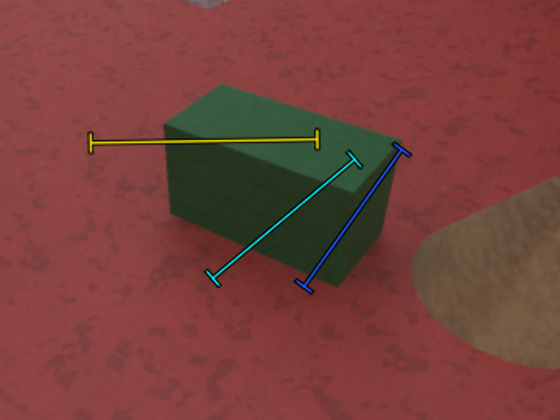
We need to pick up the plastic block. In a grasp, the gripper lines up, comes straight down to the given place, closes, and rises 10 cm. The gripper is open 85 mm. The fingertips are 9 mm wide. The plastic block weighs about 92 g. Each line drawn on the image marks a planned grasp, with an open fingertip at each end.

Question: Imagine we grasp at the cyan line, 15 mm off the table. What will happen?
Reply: It's held firmly, and lifts cleanly.
